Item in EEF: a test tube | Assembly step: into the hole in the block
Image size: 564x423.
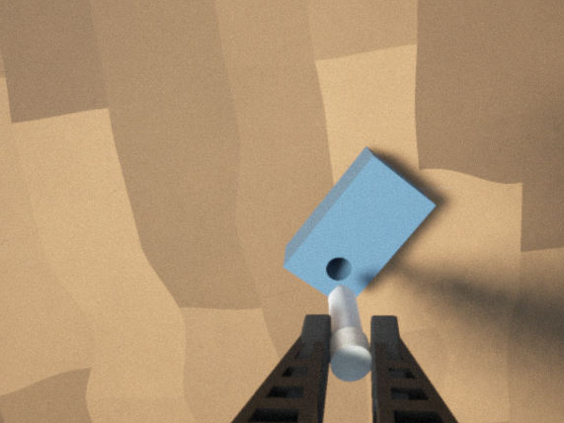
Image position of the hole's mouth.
x=338, y=269
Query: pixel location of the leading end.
x=340, y=287
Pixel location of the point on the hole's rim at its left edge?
x=326, y=271
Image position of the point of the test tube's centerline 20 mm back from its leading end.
x=344, y=313
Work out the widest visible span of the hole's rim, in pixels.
26 px
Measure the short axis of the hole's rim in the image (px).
23 px
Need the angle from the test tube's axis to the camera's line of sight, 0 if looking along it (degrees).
29°
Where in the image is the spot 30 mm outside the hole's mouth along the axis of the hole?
x=343, y=303
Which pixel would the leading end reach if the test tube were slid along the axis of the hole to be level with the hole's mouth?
x=338, y=271
